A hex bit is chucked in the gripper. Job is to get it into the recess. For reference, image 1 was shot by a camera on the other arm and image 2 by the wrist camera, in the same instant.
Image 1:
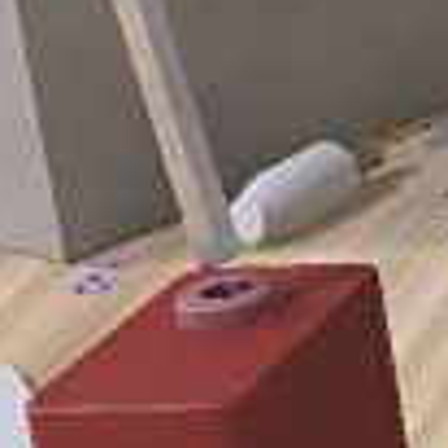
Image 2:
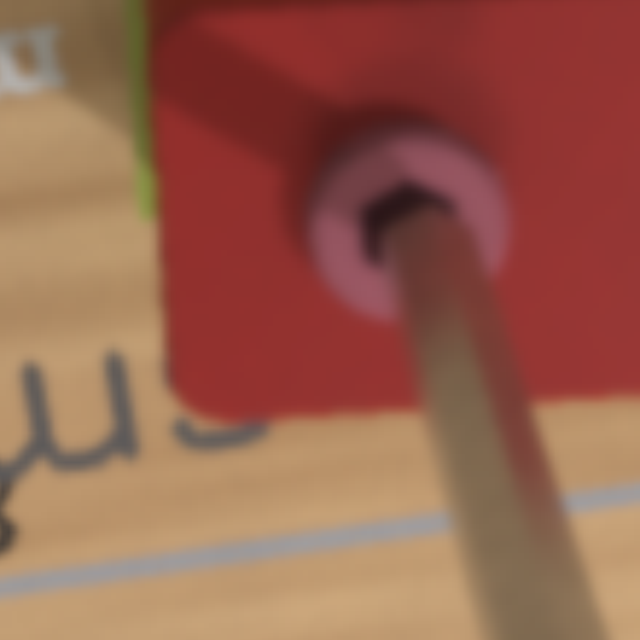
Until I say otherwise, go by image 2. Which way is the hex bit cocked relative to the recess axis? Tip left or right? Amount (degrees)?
0 degrees
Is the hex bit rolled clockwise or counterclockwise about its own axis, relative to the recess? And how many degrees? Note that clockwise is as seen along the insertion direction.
clockwise, 2 degrees
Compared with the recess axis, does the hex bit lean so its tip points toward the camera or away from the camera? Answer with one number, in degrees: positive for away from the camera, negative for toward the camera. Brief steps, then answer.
Tip at (427, 248)
30 mm back along its center line: (532, 602)
If it were straight, that would be at (505, 521)
The difference has a component of 89.0 px away from the camera
At about 23.7 px/mm, that's 89.0 / 23.7 = 3.8 mm
Its back end leans asin(3.8 / 30) = 7° that way, so its tip points toward the camera
Answer: -7
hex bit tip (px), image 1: (220, 259)
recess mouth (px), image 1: (226, 289)
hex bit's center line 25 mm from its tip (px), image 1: (141, 11)
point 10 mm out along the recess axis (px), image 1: (208, 189)
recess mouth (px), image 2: (409, 230)
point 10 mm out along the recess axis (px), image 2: (430, 305)
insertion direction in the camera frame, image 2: [-0.03, -0.32, 0.95]
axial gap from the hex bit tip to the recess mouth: 3.2 mm
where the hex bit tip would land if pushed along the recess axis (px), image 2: (420, 225)
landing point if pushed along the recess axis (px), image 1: (226, 291)
